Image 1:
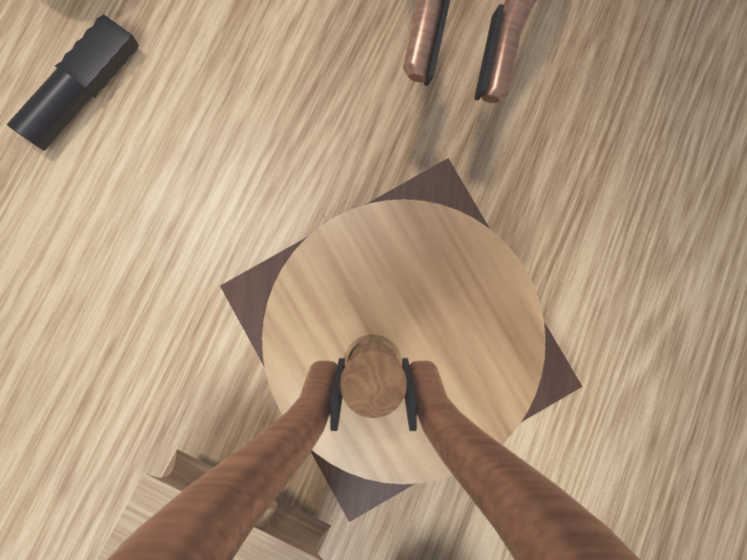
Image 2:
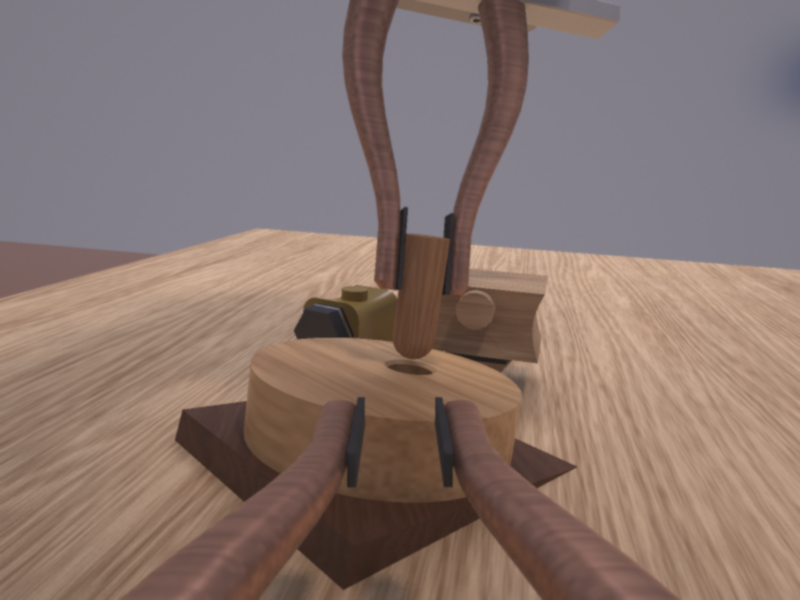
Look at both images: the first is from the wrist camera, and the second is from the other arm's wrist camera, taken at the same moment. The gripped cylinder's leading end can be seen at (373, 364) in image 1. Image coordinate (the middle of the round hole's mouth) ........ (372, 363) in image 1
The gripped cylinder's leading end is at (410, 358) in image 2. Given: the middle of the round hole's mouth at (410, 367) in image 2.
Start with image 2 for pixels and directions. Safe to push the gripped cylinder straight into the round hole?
Yes. It's lined up and straight, so guide it straight in.
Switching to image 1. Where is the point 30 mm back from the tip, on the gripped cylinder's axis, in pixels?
(373, 380)
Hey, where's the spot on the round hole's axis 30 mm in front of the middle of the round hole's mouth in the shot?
(372, 378)
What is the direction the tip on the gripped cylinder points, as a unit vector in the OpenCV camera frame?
[0.00, 0.06, 1.00]
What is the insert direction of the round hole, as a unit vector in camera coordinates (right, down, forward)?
[0.00, 0.06, 1.00]
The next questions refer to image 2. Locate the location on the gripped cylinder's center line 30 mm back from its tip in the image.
(425, 255)
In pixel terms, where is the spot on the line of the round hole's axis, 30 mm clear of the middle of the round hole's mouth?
(424, 265)
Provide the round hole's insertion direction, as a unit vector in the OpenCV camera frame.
[-0.13, 0.98, 0.16]
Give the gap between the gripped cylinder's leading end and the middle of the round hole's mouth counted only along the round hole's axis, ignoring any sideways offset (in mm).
2.6 mm
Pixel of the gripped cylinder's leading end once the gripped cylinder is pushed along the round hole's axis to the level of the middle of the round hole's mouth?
(409, 367)
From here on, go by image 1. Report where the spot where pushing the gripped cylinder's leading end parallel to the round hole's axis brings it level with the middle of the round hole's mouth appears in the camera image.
(373, 363)
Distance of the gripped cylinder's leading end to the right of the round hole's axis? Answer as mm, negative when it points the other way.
+0.3
